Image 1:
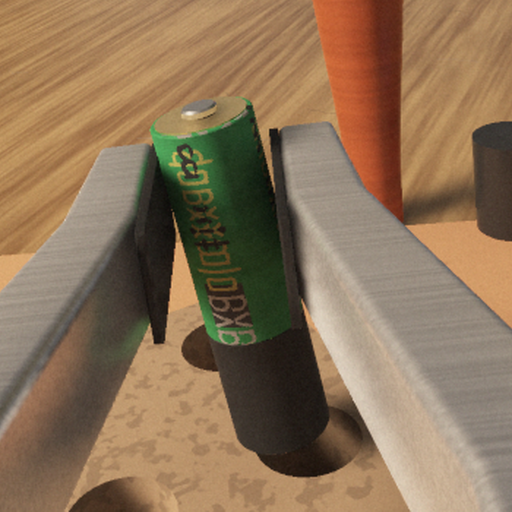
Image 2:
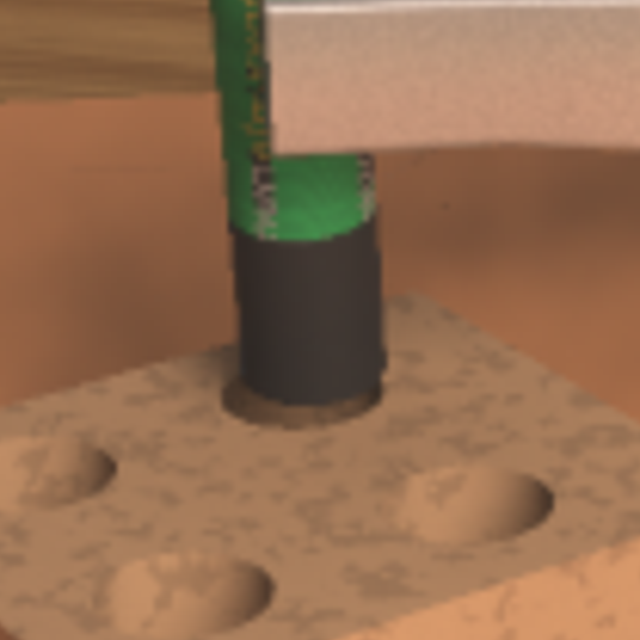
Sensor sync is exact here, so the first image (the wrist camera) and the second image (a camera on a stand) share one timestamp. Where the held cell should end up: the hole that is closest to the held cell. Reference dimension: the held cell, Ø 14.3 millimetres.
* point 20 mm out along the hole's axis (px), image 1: (293, 324)
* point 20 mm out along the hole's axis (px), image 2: (293, 207)

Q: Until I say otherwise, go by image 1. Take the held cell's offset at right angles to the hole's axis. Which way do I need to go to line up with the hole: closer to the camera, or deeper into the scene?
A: Deeper into the scene.
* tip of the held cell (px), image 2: (314, 370)

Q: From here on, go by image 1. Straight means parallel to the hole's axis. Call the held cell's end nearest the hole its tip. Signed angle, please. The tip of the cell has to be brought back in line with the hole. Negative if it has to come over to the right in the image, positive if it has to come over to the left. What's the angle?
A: 6°

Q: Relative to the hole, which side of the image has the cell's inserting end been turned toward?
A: Right
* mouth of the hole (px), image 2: (302, 393)
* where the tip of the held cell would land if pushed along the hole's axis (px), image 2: (316, 407)
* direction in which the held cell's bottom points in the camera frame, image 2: [0.03, 0.88, 0.47]
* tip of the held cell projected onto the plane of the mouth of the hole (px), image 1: (286, 445)
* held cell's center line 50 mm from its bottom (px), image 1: (200, 114)
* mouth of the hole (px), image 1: (308, 438)
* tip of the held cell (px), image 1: (283, 424)

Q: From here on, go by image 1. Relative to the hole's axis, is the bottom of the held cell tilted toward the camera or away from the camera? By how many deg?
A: toward, 2°

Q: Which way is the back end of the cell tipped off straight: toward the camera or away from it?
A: The back end is tipped away from the camera.
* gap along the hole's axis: 3.9 mm

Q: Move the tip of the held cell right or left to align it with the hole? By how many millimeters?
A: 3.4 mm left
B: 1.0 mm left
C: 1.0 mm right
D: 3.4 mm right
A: D
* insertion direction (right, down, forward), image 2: [0.02, 0.93, 0.37]
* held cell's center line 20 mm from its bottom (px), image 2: (301, 191)

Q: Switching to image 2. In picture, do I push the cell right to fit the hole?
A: No

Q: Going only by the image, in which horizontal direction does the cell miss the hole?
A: Rightward

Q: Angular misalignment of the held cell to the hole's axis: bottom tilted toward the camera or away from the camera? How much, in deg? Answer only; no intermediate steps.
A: away, 6°

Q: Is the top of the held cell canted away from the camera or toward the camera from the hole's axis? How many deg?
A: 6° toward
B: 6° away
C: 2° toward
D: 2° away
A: A
